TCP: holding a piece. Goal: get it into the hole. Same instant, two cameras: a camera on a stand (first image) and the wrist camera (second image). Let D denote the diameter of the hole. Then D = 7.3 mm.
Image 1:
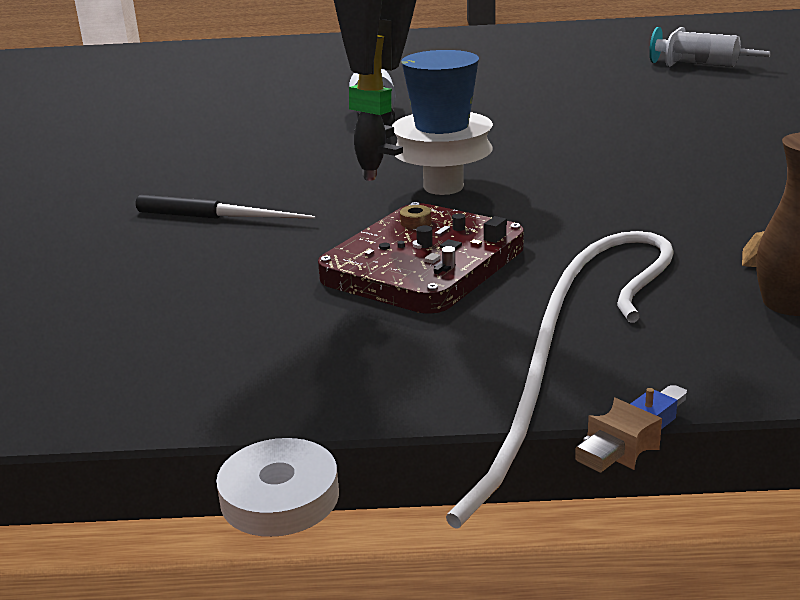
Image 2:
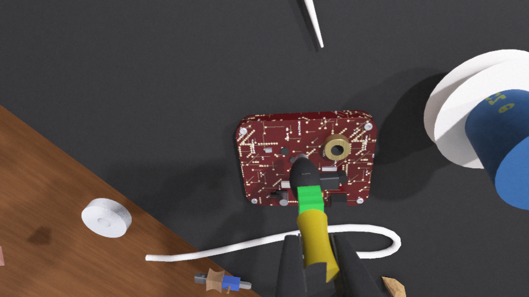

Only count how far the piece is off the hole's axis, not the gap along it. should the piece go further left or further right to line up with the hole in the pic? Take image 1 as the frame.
further right

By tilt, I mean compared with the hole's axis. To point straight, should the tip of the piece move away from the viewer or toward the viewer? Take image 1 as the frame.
away

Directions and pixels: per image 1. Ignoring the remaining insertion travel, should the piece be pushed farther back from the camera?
Yes.

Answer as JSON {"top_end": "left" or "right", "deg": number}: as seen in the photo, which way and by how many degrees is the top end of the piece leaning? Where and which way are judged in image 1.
{"top_end": "right", "deg": 3.9}
